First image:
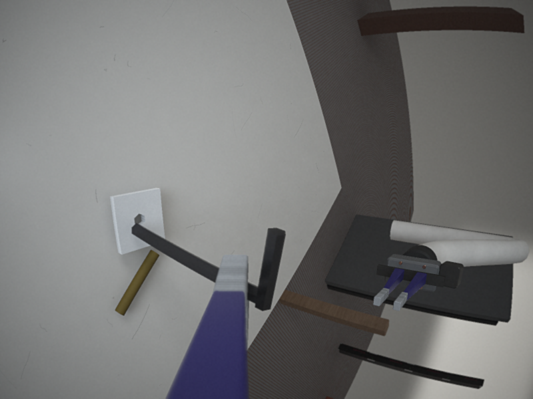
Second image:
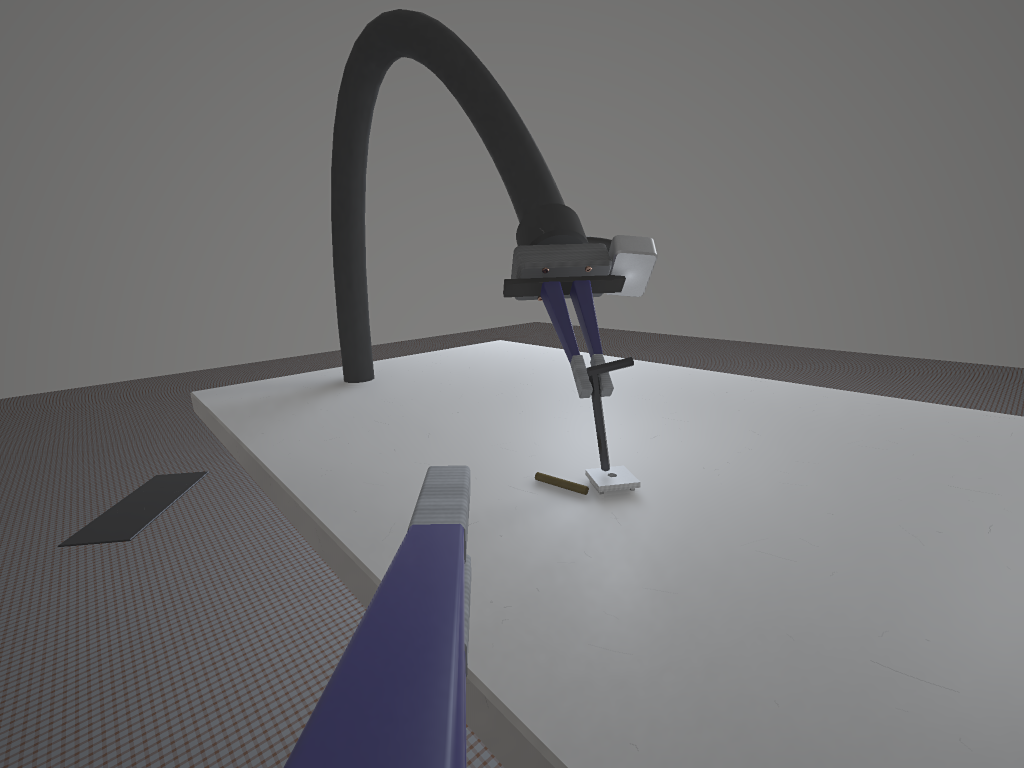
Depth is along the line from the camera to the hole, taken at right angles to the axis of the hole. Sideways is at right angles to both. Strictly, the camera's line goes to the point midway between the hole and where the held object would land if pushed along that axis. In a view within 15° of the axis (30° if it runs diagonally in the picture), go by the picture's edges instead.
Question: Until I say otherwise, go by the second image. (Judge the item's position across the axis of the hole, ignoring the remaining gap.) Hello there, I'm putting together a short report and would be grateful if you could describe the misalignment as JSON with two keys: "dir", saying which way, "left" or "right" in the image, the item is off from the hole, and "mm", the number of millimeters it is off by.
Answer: {"dir": "left", "mm": 4.5}
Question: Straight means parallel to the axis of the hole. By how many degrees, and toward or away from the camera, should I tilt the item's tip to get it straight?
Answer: 10 degrees, toward the camera.
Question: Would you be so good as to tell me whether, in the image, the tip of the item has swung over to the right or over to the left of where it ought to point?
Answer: It has swung 8° over to the right.
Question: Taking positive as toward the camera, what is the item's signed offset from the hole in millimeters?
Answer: -3.0 mm
